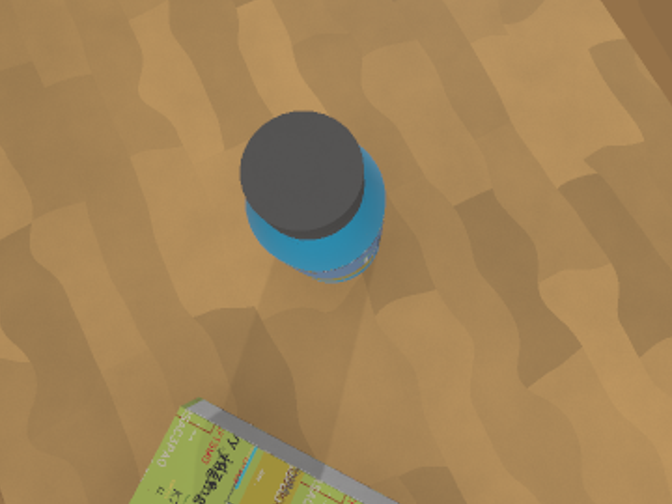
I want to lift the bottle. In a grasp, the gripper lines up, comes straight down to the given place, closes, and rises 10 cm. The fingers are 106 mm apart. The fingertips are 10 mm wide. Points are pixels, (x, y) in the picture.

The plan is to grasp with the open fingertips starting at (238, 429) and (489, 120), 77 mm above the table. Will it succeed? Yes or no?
No
